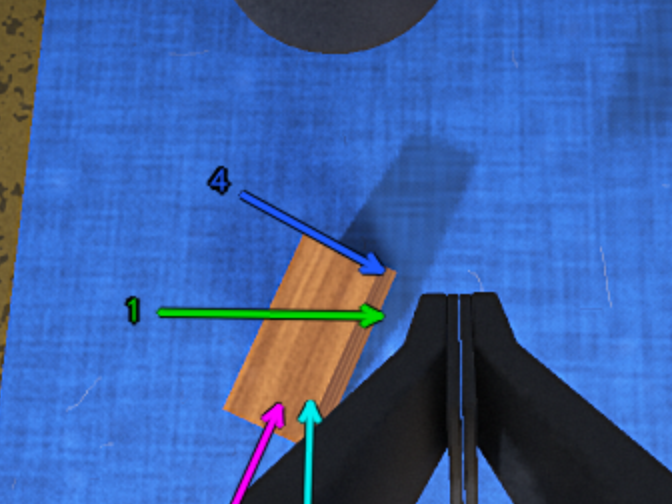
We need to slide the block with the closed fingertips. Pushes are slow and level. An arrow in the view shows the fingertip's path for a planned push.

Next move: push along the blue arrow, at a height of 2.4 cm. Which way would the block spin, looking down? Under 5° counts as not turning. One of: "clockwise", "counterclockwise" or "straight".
clockwise
